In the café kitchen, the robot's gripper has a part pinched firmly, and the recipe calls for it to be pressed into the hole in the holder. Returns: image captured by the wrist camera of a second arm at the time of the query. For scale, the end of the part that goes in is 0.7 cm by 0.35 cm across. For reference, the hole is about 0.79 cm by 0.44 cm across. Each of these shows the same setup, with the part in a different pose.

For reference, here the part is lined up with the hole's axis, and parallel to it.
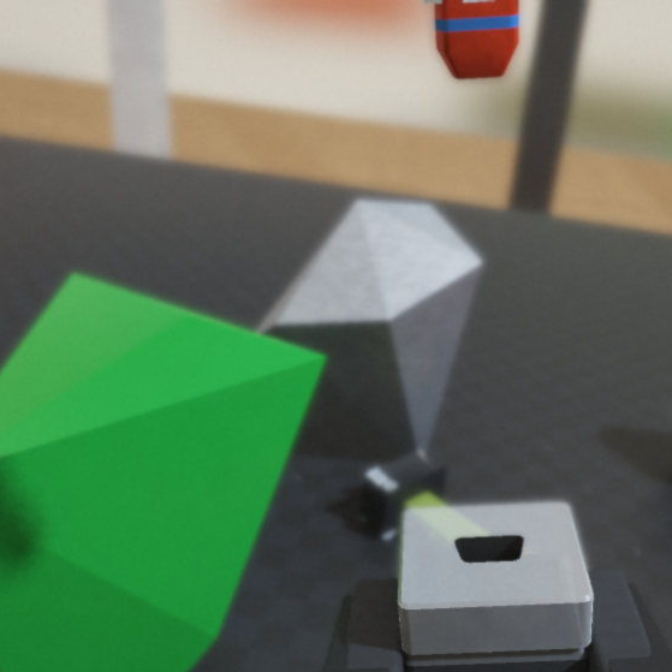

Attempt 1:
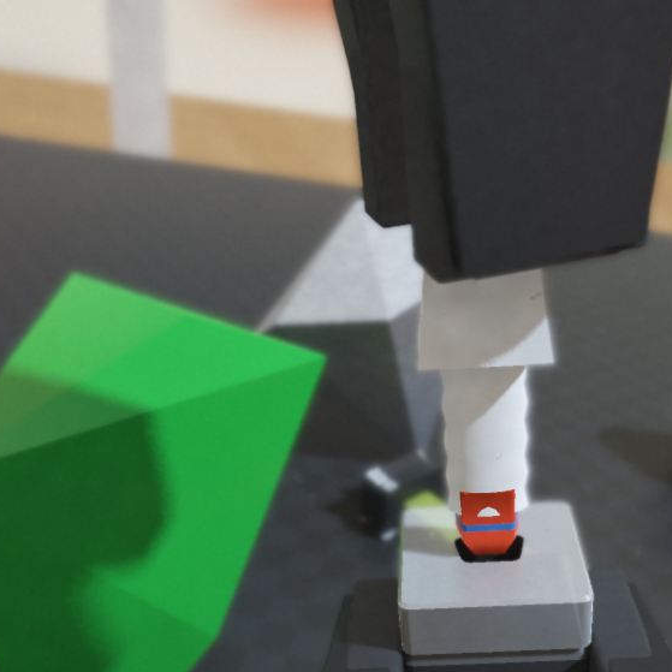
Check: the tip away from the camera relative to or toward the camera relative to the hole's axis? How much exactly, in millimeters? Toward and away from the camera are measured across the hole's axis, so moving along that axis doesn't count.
0.0 mm
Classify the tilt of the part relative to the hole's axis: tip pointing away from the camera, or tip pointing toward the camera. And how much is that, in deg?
0°
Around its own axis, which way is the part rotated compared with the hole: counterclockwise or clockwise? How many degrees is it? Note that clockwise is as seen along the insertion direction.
0°

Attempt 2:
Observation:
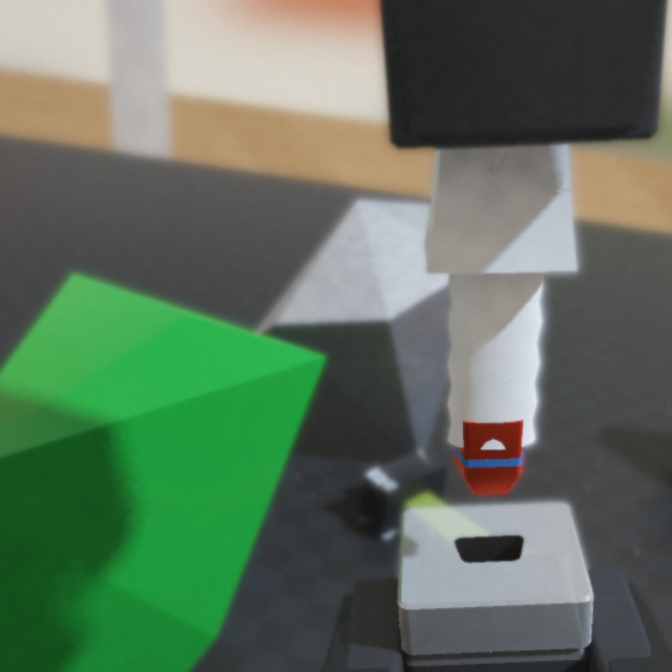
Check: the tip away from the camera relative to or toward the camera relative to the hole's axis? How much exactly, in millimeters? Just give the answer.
toward, 2.7 mm
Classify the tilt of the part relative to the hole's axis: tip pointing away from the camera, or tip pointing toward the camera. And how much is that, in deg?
0°
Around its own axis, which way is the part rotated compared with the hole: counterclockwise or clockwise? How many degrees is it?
counterclockwise, 1°

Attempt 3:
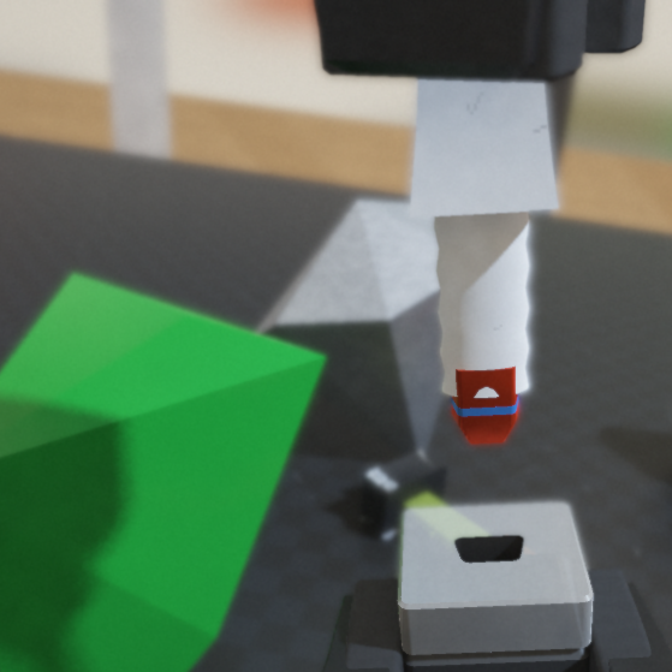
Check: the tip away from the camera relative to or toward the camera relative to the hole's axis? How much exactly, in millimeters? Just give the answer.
toward, 0.2 mm
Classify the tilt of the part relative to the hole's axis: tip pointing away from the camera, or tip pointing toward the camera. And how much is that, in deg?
0°
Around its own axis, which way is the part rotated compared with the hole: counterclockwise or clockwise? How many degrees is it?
0°

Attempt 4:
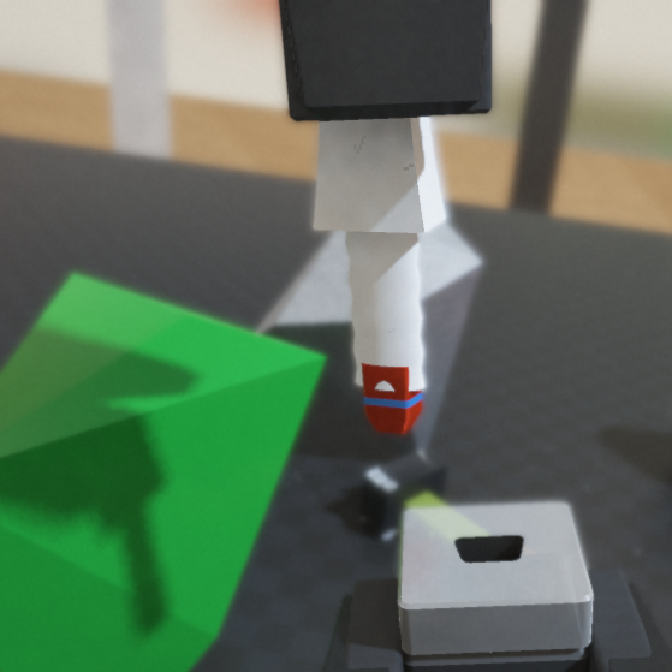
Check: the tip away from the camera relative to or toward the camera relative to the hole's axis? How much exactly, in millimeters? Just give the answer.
away, 12.4 mm
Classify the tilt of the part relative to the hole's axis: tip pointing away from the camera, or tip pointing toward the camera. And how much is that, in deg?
toward, 6°
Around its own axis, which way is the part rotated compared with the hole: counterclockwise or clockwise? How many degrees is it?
clockwise, 17°

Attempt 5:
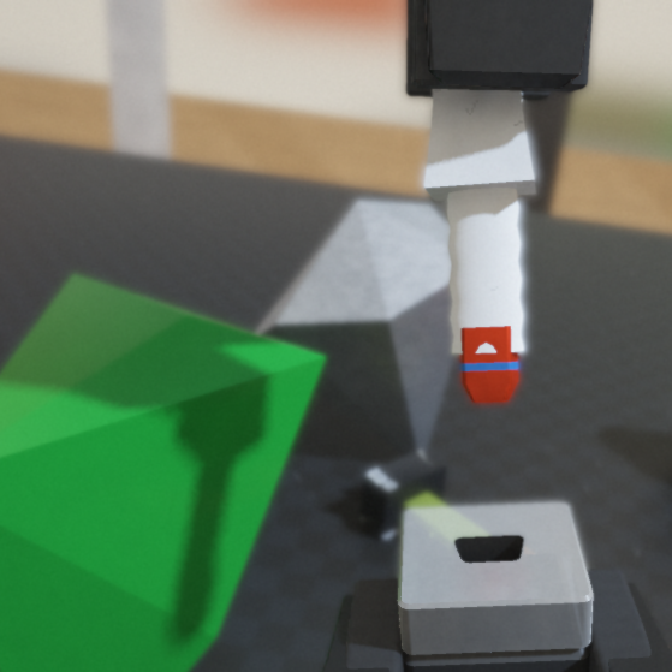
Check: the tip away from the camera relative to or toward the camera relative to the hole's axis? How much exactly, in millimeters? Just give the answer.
away, 11.2 mm
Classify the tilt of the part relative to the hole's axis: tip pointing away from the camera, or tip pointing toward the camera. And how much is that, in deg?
toward, 27°
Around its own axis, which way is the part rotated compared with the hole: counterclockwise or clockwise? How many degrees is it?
clockwise, 8°

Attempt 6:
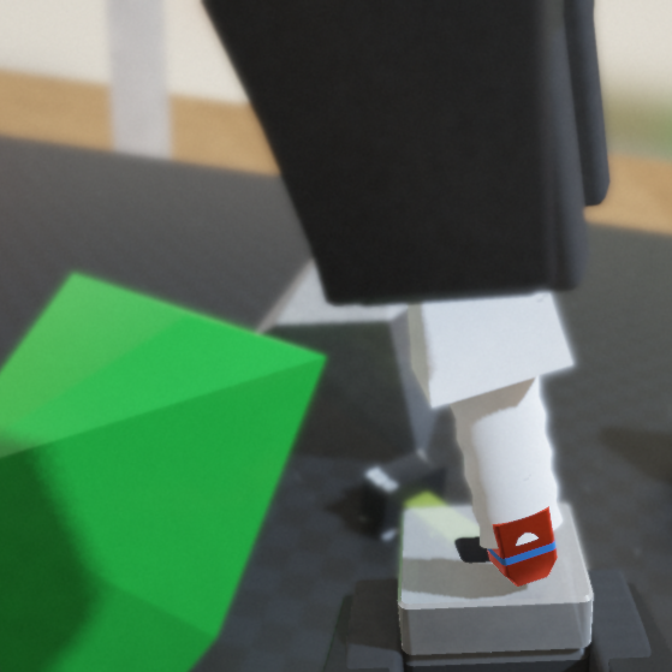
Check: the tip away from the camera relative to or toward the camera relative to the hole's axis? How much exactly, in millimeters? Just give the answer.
toward, 6.1 mm
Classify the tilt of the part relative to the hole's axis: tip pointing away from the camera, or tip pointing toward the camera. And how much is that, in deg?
away, 2°
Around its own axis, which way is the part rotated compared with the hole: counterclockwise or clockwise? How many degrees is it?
counterclockwise, 13°

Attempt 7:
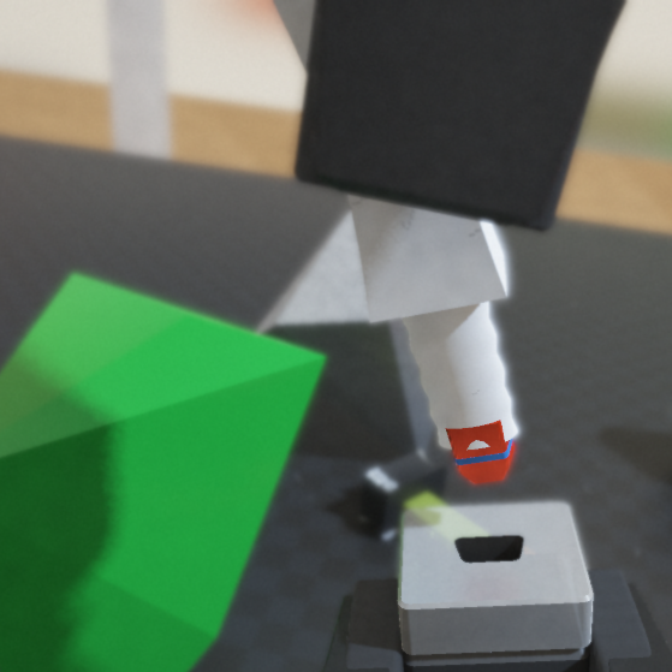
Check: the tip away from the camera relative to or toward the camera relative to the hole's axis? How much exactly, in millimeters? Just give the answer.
away, 3.7 mm
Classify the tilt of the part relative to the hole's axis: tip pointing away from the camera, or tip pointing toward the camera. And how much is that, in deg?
away, 9°
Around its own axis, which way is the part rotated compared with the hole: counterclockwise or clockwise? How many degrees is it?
clockwise, 3°
